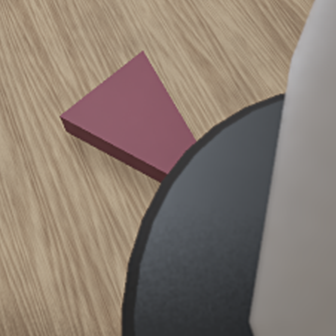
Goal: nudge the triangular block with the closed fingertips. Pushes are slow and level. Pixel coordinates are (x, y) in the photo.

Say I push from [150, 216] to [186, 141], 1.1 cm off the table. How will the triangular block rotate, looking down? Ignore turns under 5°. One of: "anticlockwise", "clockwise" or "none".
anticlockwise
